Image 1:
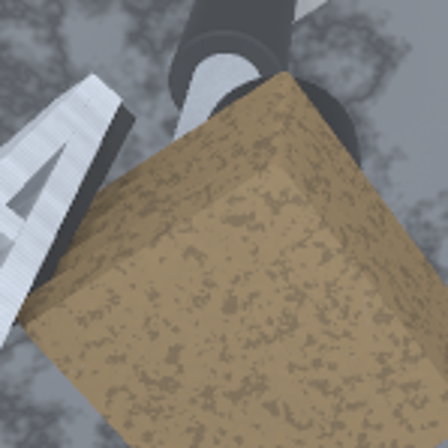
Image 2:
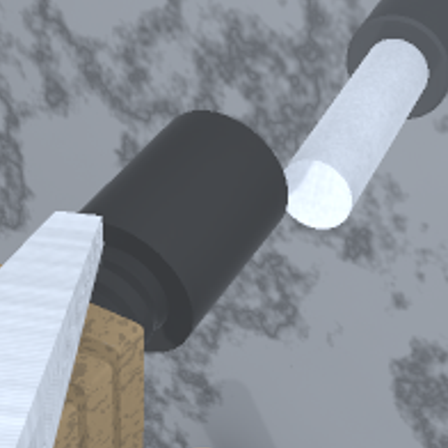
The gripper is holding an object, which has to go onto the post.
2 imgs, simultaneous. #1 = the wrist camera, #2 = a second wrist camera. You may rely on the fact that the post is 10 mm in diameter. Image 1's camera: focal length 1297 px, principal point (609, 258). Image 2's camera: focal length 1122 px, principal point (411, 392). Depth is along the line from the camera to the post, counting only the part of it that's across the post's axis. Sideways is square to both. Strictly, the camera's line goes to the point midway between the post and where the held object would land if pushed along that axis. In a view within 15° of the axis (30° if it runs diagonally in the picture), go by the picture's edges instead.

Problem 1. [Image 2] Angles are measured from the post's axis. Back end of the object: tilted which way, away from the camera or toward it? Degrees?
Away from the camera, 6.8°
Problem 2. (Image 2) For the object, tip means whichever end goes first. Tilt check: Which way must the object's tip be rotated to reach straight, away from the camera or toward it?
The tip must be rotated 6.8° away from the camera.
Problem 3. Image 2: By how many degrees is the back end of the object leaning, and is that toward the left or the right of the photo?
2.7°, toward the left.
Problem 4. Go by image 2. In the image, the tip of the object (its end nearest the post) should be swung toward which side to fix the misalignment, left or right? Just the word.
left
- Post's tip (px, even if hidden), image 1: (202, 190)
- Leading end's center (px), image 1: (281, 150)
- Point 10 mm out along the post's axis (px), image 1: (194, 225)
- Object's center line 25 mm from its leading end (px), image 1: (275, 213)
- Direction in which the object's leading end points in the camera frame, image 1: [-0.21, -0.33, 0.92]
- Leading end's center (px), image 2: (224, 174)
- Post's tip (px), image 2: (315, 194)
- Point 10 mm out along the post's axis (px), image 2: (288, 235)
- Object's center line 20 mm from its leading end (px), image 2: (142, 266)
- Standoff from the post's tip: 2.4 mm
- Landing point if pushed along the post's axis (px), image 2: (231, 165)
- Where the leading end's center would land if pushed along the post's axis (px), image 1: (282, 142)
